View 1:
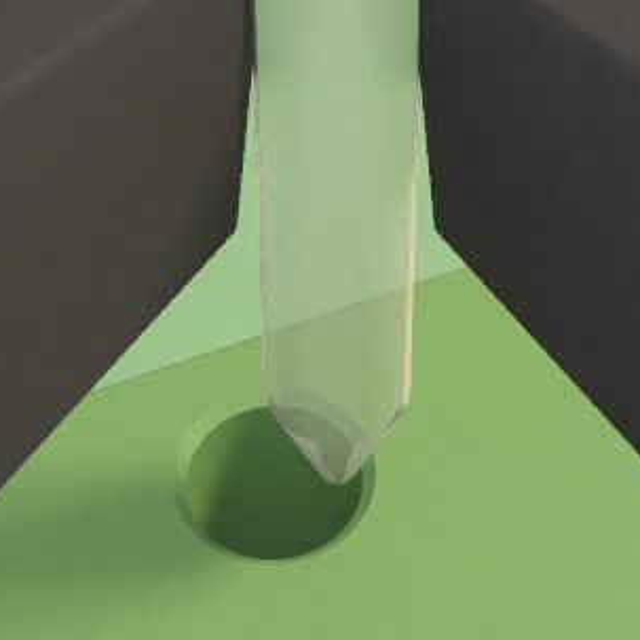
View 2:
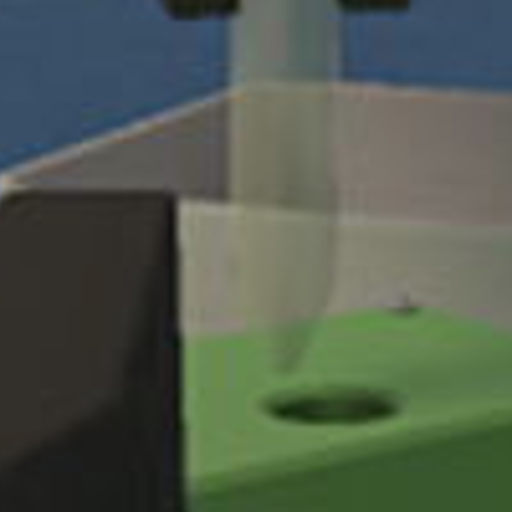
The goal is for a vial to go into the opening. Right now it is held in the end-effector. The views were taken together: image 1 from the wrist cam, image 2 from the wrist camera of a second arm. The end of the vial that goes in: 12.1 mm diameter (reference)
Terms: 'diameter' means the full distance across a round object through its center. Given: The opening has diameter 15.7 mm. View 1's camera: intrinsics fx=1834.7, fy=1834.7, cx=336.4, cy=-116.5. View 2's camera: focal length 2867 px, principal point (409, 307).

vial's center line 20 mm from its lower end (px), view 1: (337, 308)
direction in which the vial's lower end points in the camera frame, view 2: [-0.02, 0.95, 0.30]
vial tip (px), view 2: (283, 370)
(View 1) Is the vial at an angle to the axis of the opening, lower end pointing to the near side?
yes
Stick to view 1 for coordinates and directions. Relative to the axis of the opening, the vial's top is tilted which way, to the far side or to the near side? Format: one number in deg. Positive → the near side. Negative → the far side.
-3.6
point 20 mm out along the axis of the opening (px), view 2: (332, 240)
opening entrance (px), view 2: (333, 404)
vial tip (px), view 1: (337, 469)
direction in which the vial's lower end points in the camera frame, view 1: [0.00, 0.82, 0.57]
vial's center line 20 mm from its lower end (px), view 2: (284, 208)
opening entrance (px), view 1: (274, 472)
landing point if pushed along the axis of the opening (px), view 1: (337, 496)
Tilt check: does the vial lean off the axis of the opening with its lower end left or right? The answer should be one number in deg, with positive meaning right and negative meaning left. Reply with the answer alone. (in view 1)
0.0
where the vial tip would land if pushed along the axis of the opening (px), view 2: (283, 402)
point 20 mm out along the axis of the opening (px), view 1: (269, 327)
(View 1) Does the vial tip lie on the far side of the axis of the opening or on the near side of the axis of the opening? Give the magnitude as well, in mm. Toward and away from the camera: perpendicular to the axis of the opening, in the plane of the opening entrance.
2.6 mm to the near side
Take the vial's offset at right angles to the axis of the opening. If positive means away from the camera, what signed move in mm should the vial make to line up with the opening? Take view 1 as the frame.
+2.6 mm
